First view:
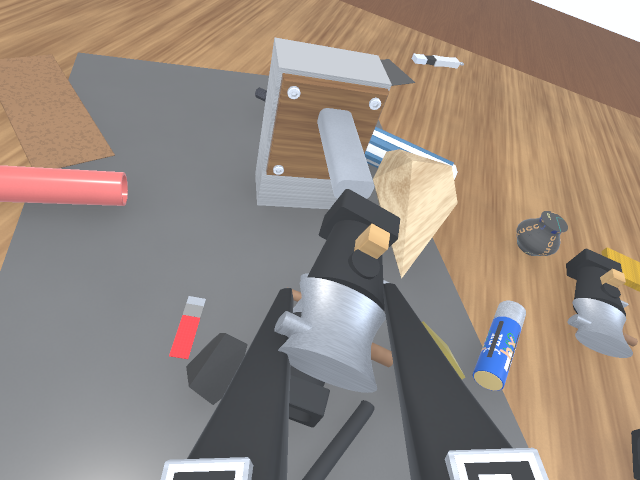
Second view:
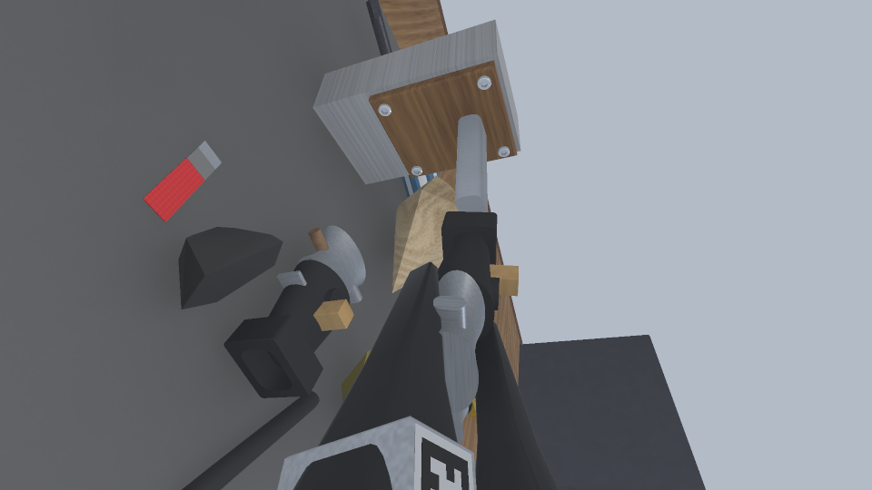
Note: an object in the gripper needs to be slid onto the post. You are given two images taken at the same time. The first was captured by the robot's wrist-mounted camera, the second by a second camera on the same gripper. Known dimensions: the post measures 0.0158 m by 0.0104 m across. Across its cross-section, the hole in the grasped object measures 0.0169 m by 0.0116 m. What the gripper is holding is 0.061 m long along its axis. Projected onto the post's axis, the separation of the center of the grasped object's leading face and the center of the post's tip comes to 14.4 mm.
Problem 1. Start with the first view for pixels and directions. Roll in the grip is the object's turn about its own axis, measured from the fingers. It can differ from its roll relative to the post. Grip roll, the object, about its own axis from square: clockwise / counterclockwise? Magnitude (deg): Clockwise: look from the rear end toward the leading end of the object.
31° clockwise

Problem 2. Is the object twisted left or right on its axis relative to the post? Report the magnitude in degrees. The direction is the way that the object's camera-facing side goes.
14° right

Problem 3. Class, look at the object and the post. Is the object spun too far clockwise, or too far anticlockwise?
clockwise

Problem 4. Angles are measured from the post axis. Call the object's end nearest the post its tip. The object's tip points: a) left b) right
b

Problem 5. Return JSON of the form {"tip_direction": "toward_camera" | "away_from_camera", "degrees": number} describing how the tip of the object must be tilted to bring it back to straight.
{"tip_direction": "toward_camera", "degrees": 11}

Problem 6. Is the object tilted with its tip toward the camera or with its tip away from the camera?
It's tilted 11° with its tip away from the camera.

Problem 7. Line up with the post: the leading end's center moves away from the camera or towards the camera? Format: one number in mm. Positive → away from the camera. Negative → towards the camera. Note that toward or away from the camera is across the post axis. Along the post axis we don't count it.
0

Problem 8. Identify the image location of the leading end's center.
(361,217)

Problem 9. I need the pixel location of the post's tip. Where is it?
(354,190)

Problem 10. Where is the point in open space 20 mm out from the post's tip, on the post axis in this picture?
(364,228)

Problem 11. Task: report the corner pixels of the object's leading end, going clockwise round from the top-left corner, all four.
(346,186), (401,218), (374,244), (323,216)

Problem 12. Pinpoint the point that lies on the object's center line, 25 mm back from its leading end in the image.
(350,268)

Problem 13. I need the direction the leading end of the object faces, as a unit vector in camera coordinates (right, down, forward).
[0.22, -0.72, 0.66]

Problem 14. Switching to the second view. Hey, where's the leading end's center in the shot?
(471,239)

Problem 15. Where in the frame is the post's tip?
(471,209)

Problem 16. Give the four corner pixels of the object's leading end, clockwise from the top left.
(445,210), (497,212), (496,266), (448,264)

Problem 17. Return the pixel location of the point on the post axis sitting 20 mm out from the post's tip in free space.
(471,252)

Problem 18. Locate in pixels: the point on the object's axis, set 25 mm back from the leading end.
(464,282)

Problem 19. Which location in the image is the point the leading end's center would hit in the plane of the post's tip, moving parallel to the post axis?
(471,209)

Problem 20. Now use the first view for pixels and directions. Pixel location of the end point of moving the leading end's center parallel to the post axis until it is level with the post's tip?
(354,190)
